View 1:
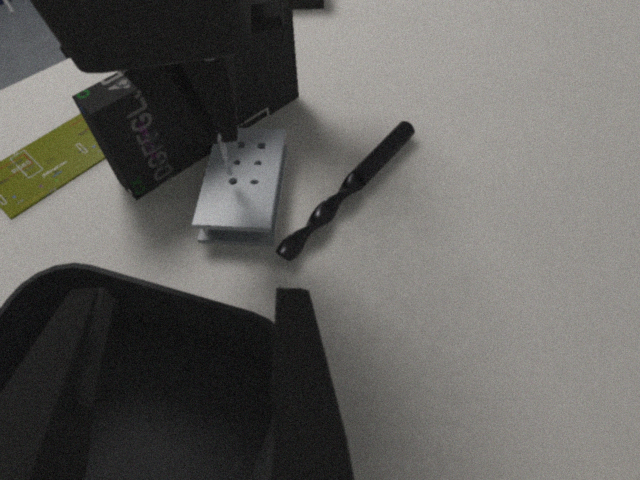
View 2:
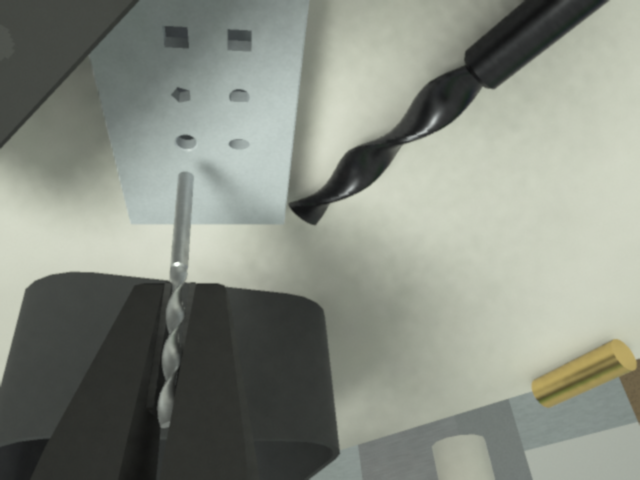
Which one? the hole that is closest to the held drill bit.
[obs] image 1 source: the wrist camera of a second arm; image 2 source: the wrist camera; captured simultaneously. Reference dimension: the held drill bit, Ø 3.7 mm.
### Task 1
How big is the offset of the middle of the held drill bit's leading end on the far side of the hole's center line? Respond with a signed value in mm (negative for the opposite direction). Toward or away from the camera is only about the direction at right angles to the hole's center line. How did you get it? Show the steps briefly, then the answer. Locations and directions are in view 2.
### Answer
View 2: leading end at (186, 175), hole at (186, 143)
View 1: leading end at (230, 173), hole at (233, 181)
Let g be the gap along the axis, d the offset away from view 2's camera, and s the offset to the right in view 2
s ≈ 0.5 mm
In view 2 it looks 7.6 mm out along the axis: 0.7 g + 0.72 d = 7.6
In view 1 it looks 4.5 mm out along the axis: 0.67 g - 0.66 d - 0.34 s = 4.5
Solving: g = 8.9 mm, d = 1.9 mm
So: 1.9

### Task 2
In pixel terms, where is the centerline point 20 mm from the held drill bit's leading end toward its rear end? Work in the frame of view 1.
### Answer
(223, 148)

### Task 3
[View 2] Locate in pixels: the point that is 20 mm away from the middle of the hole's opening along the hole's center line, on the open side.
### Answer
(181, 206)

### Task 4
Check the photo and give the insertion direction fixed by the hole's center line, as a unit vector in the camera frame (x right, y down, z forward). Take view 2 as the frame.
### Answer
[-0.09, -0.81, 0.58]

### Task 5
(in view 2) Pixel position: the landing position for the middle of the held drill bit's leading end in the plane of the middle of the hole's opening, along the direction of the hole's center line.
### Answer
(187, 148)

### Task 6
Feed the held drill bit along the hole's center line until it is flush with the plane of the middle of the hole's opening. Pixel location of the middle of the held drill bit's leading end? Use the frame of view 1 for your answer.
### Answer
(232, 183)
